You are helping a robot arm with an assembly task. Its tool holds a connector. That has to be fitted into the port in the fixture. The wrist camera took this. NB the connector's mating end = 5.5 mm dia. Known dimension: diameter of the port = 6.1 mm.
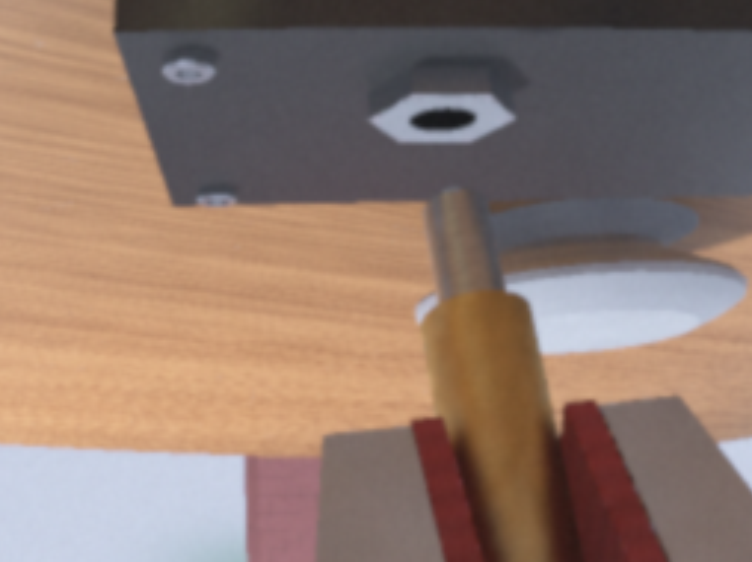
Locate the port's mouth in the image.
[443, 119]

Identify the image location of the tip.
[453, 200]

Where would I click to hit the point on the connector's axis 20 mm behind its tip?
[496, 424]

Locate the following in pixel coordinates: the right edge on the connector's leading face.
[476, 197]

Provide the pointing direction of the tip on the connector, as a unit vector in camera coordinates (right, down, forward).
[-0.11, -0.82, 0.56]

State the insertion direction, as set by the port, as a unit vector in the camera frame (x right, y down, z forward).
[-0.04, -0.96, 0.29]

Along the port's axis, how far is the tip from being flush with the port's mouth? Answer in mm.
8.8 mm

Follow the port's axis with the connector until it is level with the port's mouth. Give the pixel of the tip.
[446, 101]

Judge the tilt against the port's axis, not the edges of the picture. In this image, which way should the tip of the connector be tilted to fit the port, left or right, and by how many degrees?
Right, 6 degrees

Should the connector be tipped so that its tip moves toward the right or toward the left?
Its tip should move toward the right.

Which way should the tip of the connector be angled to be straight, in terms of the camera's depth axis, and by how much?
Toward the camera, 16°

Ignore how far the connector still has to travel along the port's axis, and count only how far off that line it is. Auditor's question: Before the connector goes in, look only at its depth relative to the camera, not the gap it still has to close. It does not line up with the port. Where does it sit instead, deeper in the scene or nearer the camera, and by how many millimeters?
Nearer the camera, 4.1 mm

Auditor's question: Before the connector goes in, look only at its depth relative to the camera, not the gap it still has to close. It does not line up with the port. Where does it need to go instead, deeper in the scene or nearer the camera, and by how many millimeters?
Deeper in the scene, 4.1 mm
